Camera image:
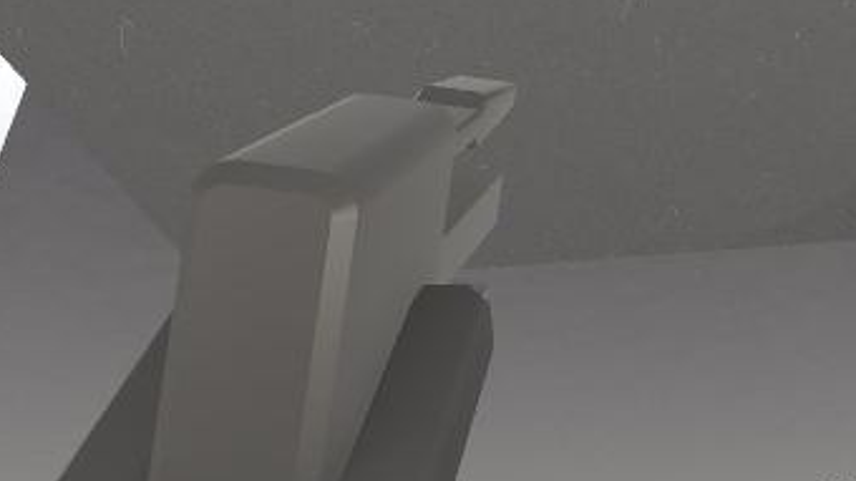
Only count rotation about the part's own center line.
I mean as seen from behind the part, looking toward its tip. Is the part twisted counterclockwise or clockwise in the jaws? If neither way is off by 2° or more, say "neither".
Clockwise

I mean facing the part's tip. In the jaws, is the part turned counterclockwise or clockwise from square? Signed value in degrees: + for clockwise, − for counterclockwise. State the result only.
-8

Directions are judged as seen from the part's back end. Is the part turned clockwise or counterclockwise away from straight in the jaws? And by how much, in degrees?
Clockwise, 8°

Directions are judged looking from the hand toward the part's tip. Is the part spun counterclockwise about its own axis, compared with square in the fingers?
No
